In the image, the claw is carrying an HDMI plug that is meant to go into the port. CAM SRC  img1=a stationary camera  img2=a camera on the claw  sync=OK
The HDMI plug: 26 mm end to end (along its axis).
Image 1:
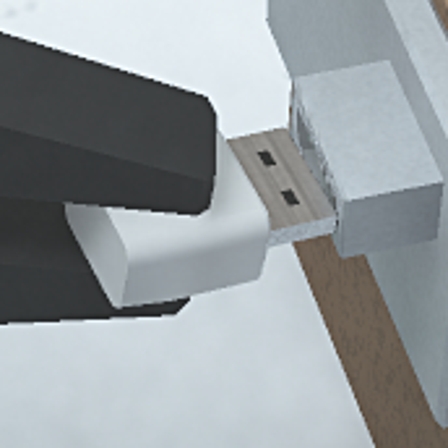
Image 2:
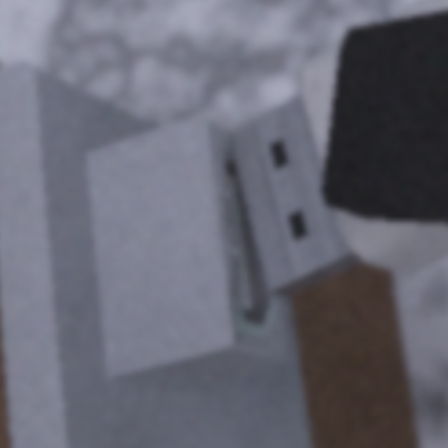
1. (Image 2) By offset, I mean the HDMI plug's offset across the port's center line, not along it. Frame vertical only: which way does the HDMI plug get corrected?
Toward the bottom
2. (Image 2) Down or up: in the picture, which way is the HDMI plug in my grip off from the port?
up
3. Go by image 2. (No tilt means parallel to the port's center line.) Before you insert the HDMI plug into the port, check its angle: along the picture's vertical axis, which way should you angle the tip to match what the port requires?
Up
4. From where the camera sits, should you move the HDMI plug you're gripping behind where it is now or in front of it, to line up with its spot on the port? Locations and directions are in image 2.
In front
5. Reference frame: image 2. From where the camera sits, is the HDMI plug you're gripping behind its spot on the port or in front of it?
Behind
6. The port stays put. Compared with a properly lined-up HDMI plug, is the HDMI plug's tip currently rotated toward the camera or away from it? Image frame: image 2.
The tip is rotated 3° away from the camera.
